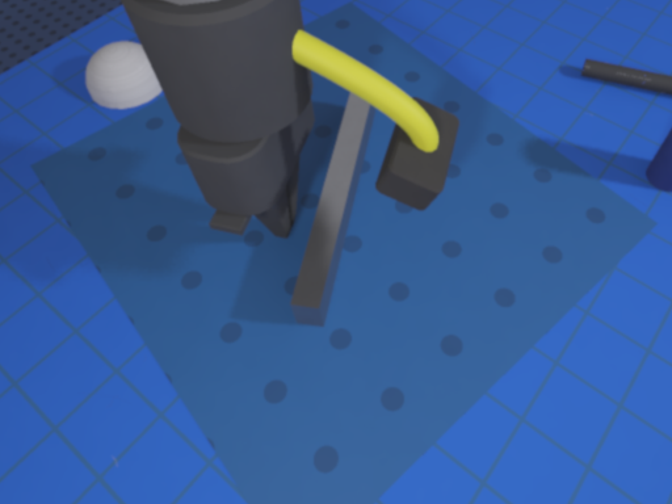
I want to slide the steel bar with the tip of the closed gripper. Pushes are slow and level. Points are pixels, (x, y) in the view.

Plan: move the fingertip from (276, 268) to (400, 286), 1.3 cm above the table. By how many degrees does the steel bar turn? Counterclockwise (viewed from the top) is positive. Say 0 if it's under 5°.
34

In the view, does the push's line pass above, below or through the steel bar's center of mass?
Below it

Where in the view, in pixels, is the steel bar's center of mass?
(339, 192)

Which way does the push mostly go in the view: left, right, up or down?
right
